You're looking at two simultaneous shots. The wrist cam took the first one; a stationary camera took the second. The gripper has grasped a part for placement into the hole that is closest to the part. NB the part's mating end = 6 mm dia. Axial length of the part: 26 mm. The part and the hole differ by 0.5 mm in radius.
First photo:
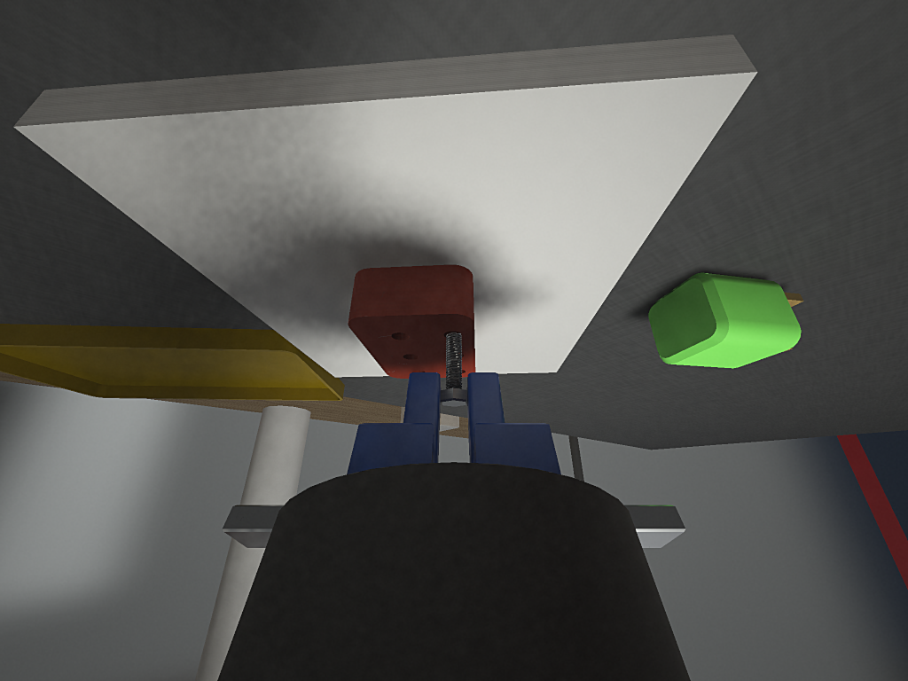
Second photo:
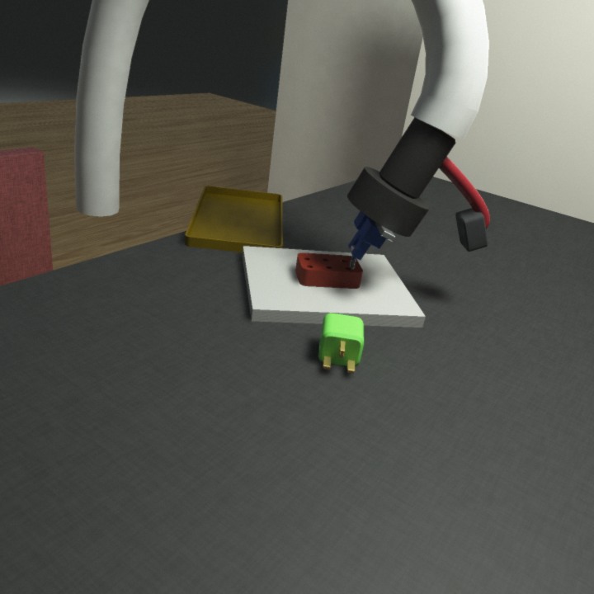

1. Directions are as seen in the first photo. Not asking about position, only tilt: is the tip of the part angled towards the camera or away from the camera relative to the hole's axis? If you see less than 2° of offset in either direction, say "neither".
neither

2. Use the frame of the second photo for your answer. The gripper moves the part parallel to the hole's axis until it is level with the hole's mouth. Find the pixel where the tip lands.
(351, 269)

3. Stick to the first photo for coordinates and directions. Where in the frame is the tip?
(453, 335)

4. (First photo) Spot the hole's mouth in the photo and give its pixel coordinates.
(452, 334)

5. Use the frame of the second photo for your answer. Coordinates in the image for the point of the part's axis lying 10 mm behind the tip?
(353, 259)

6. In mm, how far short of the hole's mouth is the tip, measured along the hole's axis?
2.1 mm

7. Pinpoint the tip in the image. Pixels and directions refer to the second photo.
(352, 267)

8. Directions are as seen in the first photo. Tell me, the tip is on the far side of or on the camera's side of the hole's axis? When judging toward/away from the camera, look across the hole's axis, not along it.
Camera's side

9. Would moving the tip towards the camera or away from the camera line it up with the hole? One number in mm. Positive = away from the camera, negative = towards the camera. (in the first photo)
4.0

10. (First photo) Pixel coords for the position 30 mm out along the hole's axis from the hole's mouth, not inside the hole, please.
(452, 411)

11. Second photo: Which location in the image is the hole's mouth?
(348, 268)

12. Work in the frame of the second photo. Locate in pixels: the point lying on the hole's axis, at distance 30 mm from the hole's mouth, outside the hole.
(352, 244)

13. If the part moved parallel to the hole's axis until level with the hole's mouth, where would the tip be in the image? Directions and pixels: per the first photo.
(453, 330)

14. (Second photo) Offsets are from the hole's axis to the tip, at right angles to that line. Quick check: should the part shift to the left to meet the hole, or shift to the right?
It should shift to the left.
